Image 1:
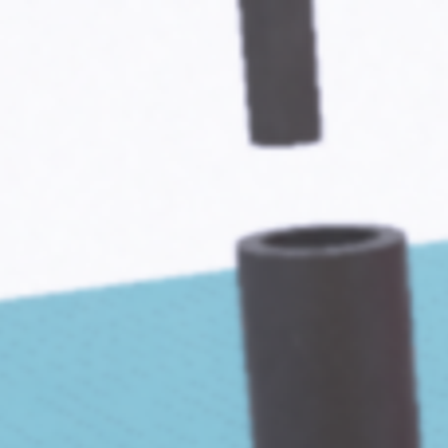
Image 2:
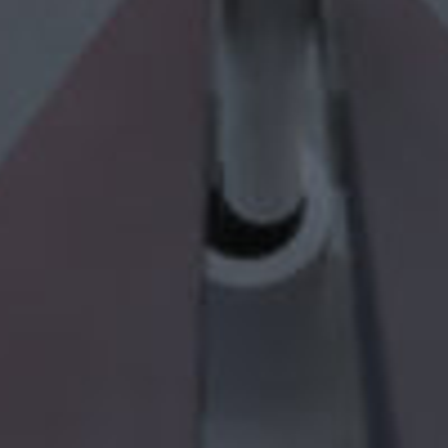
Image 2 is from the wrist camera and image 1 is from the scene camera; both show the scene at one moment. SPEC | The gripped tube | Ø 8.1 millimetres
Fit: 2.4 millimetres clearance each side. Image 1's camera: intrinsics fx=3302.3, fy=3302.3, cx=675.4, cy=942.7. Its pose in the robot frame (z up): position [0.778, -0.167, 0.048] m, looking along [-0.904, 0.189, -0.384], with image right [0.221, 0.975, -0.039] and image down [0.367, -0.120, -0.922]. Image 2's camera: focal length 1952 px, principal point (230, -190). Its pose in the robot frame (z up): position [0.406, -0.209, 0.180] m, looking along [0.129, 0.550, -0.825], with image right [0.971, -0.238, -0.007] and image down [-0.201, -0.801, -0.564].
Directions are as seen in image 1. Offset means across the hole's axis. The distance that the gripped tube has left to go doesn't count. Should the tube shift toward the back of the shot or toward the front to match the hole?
Toward the back
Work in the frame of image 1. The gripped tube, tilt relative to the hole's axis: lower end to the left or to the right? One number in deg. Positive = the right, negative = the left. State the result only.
0
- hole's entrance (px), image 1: (320, 237)
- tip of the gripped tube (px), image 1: (286, 142)
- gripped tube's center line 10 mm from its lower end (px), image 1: (278, 44)
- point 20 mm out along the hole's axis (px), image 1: (304, 43)
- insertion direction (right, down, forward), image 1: [0.04, 0.92, 0.38]
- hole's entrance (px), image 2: (246, 202)
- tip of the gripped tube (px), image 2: (262, 185)
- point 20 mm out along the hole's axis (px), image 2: (245, 121)
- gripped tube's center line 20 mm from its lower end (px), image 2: (265, 97)
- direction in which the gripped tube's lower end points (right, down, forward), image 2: [0.00, 0.57, 0.82]
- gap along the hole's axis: 10.3 mm
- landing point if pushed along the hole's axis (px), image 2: (262, 225)
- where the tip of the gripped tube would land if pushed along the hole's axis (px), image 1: (294, 241)
